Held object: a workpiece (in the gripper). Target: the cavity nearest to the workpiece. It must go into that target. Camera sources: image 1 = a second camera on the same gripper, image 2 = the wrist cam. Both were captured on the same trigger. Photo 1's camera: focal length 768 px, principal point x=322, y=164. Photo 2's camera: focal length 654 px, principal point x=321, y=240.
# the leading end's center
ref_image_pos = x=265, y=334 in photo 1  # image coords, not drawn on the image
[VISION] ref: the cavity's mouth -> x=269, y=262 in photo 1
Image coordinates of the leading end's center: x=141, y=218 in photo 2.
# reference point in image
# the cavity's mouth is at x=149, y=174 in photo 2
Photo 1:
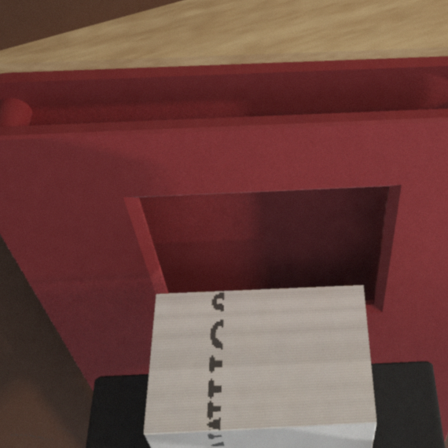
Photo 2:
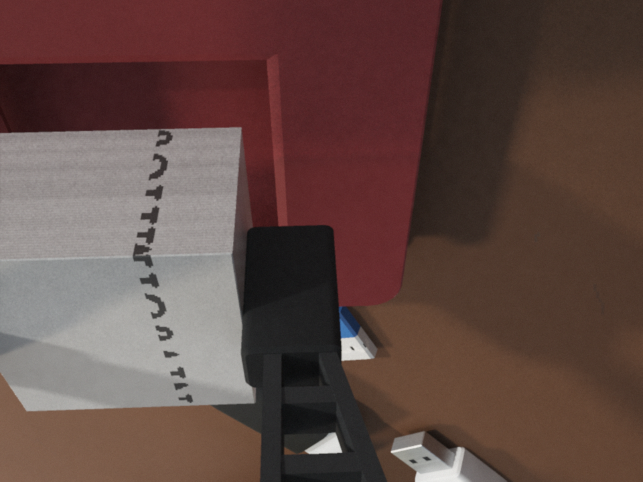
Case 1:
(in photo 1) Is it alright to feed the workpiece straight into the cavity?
Yes. It's lined up and straight, so push it straight in.

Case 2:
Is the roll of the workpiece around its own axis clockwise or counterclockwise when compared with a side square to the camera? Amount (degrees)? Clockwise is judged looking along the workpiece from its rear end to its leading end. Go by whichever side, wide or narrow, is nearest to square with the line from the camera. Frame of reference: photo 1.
3 degrees counterclockwise
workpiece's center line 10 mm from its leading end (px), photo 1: x=266, y=396
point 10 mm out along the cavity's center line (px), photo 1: x=271, y=317
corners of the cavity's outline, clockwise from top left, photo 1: x=136, y=202, x=390, y=191, x=374, y=309, x=173, y=319
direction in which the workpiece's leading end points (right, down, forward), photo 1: [-0.05, -0.79, 0.62]
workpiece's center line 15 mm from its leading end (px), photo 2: x=122, y=308
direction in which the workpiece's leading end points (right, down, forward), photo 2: [-0.04, -0.73, 0.68]
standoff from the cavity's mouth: 12 mm
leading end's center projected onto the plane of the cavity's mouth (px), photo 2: x=153, y=161
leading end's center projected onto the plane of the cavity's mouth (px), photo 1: x=264, y=270

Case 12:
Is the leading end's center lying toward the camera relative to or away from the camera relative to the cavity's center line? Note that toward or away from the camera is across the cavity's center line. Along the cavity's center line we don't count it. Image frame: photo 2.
toward
